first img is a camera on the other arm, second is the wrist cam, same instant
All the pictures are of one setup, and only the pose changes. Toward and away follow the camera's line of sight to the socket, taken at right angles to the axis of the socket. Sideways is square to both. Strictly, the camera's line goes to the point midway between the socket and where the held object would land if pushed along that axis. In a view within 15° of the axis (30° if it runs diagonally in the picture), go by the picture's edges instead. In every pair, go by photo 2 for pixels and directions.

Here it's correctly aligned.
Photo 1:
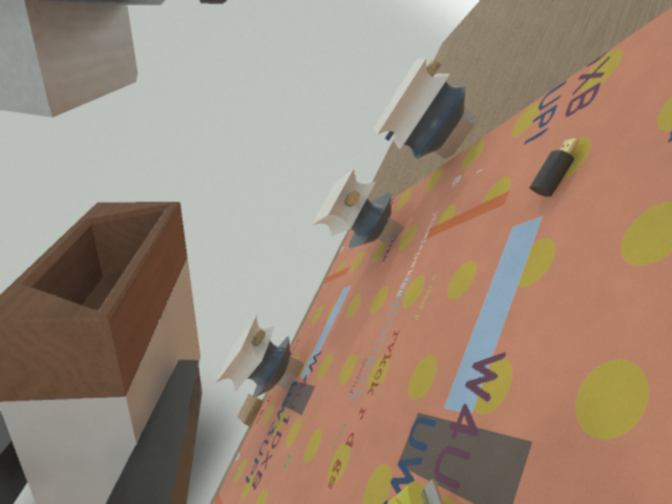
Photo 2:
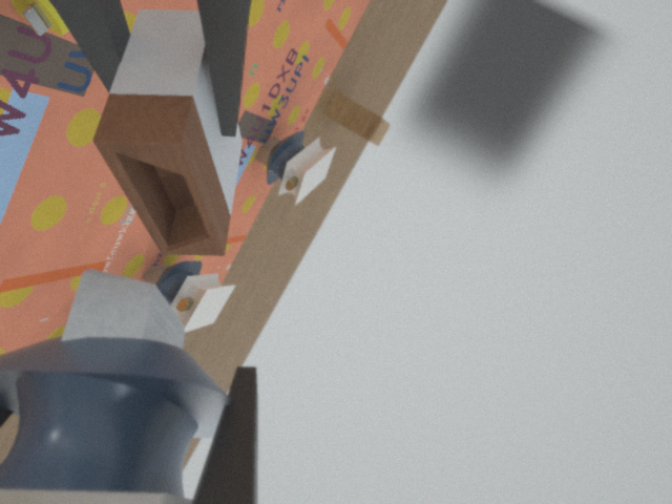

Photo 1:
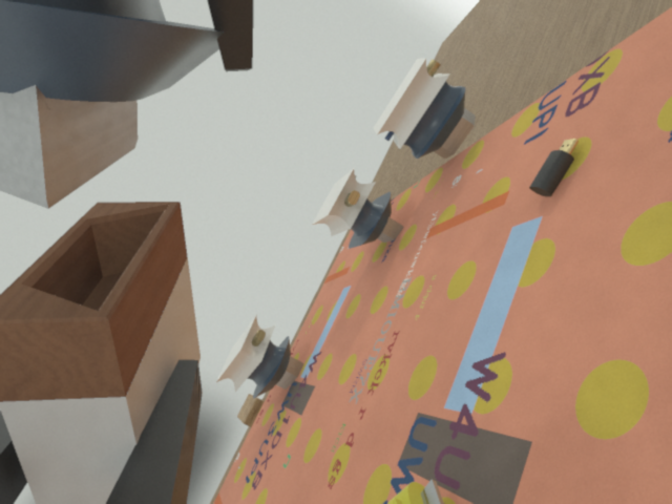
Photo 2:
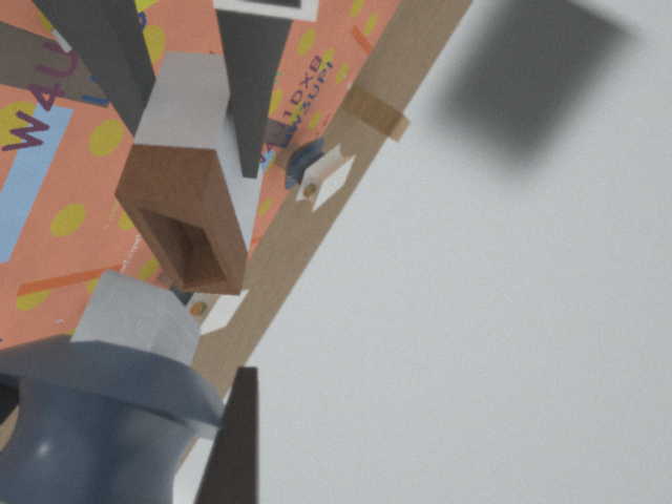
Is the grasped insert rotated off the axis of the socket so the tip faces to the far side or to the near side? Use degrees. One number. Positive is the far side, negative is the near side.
-5

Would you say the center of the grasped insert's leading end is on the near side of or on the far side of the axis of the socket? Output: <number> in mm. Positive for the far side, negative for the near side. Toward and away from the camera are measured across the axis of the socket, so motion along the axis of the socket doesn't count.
-5.6
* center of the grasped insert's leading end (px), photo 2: [165, 307]
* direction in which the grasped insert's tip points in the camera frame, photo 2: [0.21, -0.87, 0.44]

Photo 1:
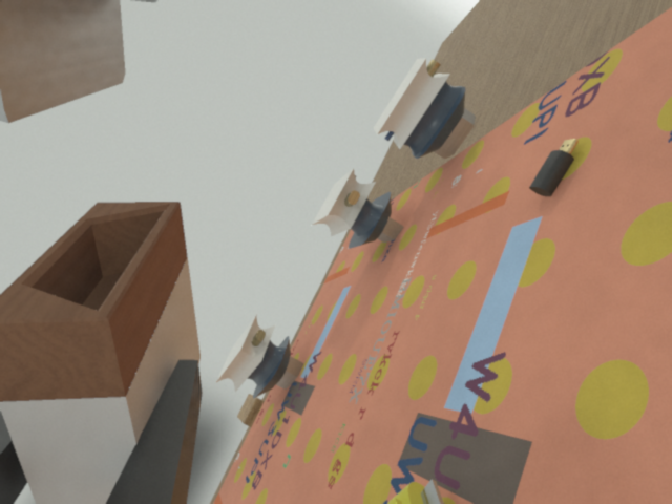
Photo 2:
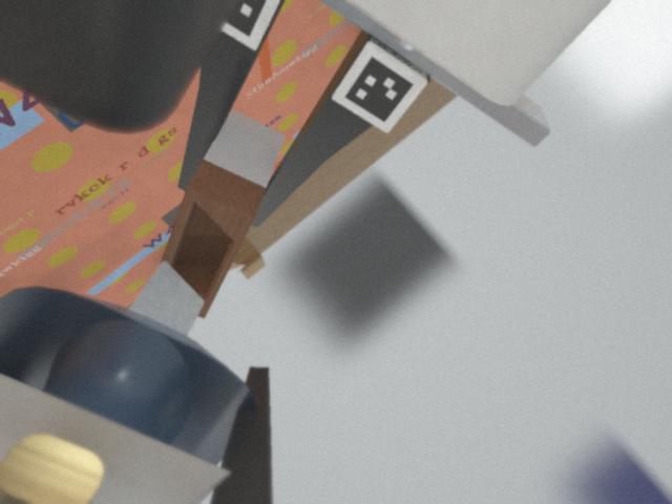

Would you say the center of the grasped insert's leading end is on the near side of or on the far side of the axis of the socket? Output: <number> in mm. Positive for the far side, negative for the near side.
-9.3
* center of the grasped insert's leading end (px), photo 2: [168, 318]
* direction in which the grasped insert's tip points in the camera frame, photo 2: [0.18, -0.63, 0.75]
